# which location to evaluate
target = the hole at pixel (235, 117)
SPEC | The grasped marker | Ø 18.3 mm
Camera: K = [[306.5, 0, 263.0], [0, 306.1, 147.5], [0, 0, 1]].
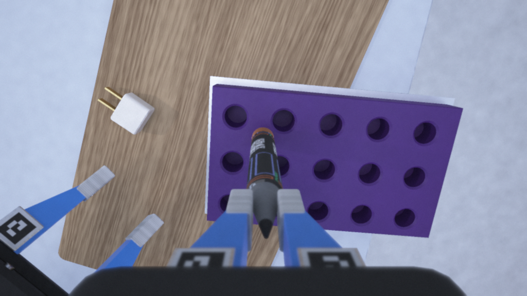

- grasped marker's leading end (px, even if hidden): x=262, y=137
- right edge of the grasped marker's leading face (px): x=272, y=137
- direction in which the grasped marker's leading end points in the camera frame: [-0.01, -0.27, 0.96]
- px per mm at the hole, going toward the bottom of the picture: 1.2

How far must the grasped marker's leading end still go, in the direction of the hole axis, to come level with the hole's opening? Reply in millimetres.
Unclear when looking along the axis: probably 2 to 30 mm. A side view would help.
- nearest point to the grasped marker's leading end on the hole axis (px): x=234, y=118
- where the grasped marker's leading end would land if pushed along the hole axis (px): x=262, y=135

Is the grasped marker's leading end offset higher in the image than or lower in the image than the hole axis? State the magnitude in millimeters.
16.0 mm lower

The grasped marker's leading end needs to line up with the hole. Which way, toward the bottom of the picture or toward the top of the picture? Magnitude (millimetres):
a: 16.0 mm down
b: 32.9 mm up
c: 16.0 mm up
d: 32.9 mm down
c
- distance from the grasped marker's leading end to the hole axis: 28.1 mm
